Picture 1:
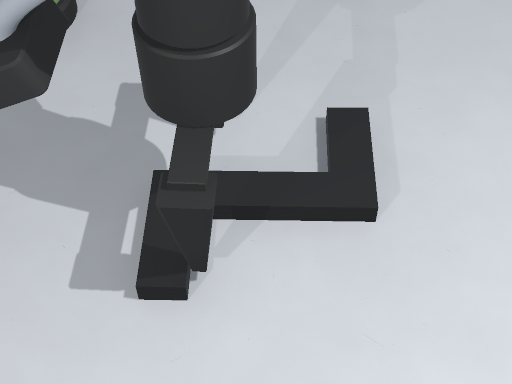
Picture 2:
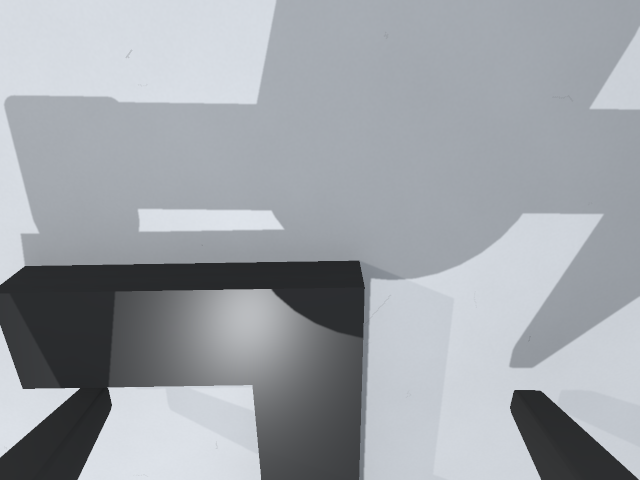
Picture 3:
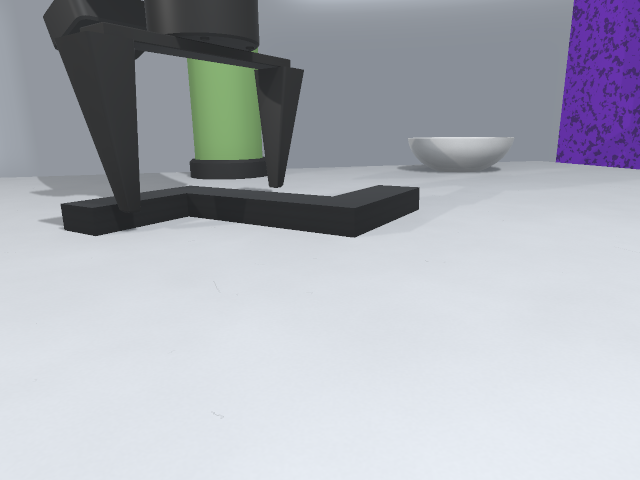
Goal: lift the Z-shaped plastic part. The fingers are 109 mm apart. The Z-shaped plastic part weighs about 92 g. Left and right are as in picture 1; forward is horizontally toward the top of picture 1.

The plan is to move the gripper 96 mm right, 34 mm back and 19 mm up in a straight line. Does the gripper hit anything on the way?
No.
